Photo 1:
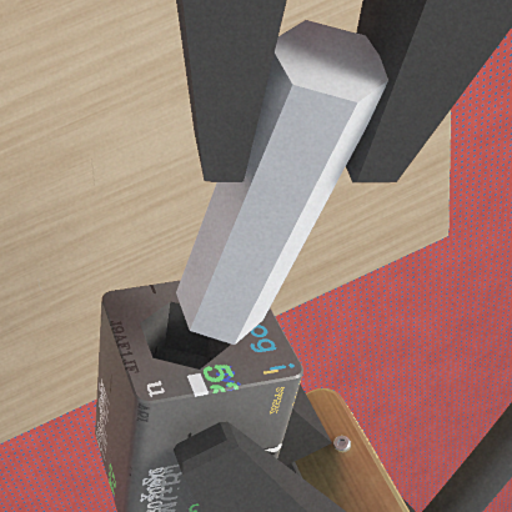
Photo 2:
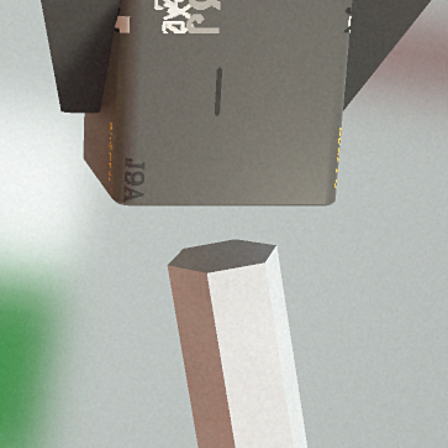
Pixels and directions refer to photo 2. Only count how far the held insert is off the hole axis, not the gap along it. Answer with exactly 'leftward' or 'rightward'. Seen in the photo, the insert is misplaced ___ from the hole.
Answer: rightward
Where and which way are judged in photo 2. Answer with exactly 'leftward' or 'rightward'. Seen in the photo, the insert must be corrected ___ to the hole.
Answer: leftward
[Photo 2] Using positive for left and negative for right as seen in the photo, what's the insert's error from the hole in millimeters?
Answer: -5.6 mm
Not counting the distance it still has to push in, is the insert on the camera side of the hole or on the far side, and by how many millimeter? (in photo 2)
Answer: On the camera side, 3.0 mm.
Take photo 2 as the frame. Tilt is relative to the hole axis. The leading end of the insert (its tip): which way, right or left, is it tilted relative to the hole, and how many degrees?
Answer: Left, 12°
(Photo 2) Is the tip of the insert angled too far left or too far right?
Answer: Too far left
